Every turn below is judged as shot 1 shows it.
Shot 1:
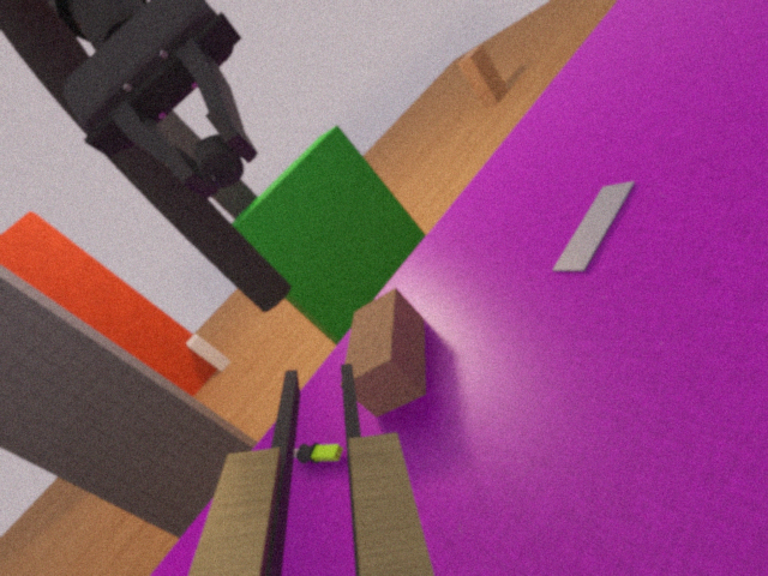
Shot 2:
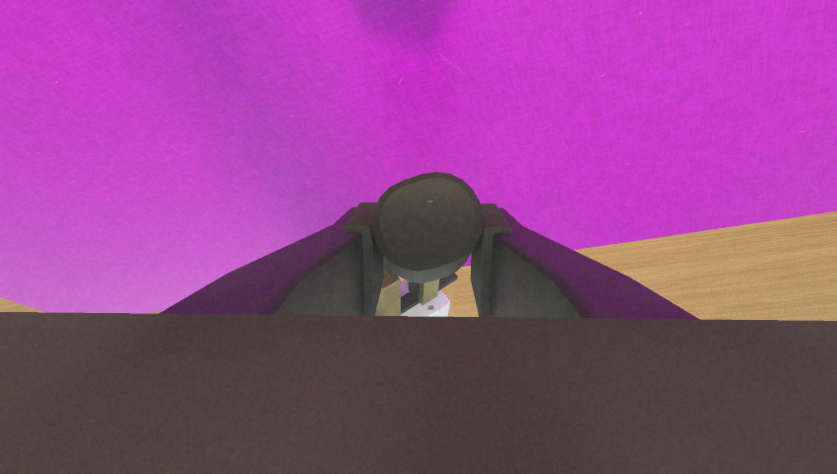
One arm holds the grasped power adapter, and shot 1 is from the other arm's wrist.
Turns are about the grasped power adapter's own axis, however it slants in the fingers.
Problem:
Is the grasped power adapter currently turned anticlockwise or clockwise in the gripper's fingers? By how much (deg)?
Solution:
clockwise, 19°
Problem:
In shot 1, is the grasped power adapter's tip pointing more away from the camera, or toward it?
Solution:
toward
